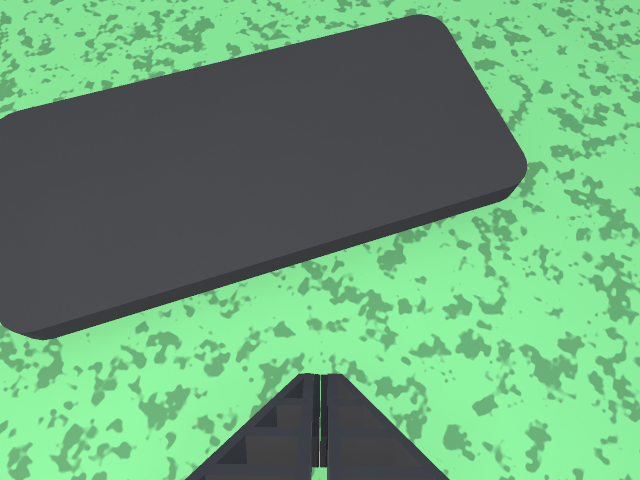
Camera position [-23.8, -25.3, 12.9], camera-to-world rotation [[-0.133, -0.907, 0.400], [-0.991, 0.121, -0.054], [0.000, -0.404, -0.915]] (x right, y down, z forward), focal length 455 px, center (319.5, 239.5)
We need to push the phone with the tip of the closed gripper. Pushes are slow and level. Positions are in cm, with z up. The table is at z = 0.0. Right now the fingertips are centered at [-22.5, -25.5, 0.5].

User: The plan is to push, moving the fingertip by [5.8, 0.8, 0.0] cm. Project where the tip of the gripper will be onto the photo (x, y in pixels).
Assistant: [271, 198]

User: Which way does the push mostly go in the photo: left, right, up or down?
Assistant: up

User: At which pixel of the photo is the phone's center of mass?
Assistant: [256, 155]

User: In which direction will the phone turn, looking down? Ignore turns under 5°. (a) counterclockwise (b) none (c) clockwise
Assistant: b

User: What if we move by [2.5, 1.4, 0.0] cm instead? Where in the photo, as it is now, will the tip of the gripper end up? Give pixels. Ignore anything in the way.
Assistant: [261, 302]
